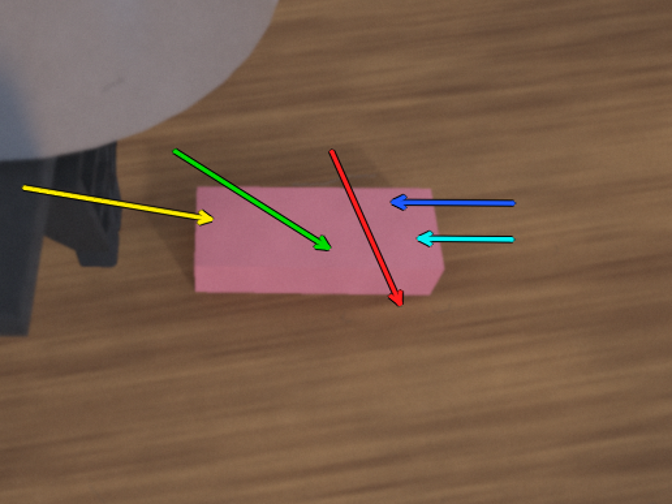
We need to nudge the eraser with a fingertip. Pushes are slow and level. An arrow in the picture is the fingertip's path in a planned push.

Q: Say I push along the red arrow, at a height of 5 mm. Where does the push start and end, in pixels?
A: From [331, 151] to [399, 303]

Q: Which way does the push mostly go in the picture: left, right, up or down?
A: down

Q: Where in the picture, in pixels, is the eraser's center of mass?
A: [312, 240]

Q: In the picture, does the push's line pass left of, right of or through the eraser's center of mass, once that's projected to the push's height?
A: Right of it

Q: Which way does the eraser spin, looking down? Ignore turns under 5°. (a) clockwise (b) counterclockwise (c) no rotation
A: a
